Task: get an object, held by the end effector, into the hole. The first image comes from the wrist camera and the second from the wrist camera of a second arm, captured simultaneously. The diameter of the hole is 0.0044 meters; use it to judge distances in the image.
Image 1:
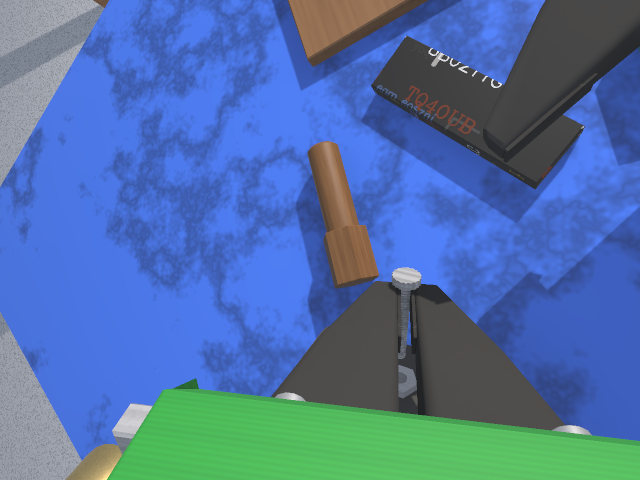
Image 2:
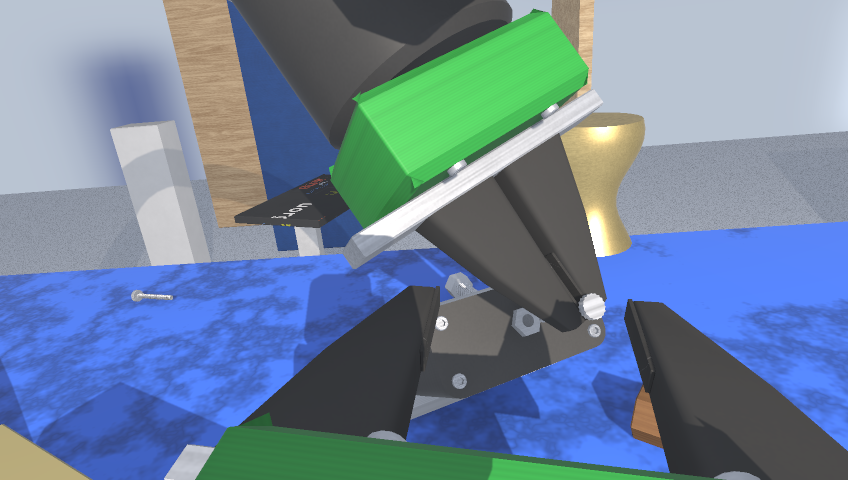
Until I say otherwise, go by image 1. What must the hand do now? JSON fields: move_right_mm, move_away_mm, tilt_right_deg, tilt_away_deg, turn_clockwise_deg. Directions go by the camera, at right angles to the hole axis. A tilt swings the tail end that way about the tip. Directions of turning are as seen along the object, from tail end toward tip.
{"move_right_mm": 0.4, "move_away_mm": -0.4, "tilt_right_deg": 0, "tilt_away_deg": 0, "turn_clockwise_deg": 0}
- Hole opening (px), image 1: (399, 377)
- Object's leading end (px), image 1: (399, 355)
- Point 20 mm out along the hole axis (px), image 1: (404, 323)
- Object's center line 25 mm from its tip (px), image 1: (406, 280)
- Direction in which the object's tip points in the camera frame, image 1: [0.03, 0.88, 0.48]
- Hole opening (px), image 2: (528, 320)
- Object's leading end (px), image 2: (542, 317)
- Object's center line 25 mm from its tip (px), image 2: (590, 307)
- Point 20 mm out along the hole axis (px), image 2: (561, 312)
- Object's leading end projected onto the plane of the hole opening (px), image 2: (529, 320)
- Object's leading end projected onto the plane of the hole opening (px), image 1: (398, 376)
